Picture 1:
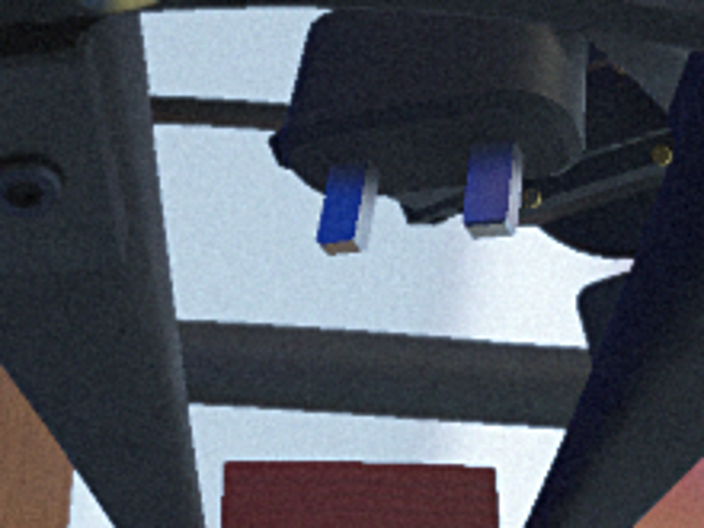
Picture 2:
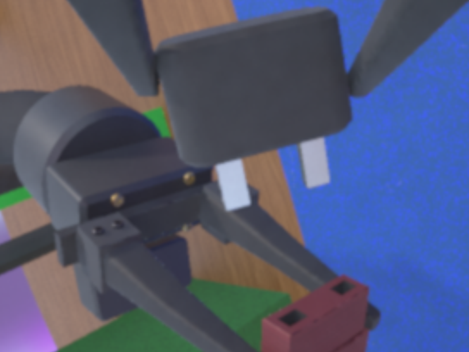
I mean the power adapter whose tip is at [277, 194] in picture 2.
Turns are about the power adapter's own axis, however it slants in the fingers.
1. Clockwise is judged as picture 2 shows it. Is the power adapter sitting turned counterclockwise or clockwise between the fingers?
Counterclockwise
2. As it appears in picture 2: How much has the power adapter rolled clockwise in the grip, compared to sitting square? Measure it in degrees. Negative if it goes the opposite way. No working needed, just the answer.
-8.9
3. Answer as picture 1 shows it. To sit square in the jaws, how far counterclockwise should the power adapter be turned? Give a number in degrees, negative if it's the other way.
8.9
